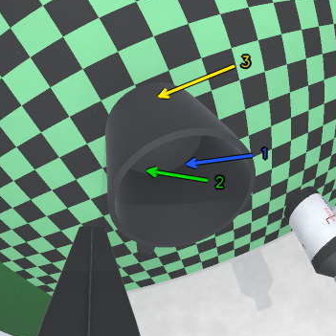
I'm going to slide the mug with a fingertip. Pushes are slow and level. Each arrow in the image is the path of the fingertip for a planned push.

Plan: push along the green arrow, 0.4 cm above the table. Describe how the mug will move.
It slides, and turns clockwise by about 35° (seen from above).
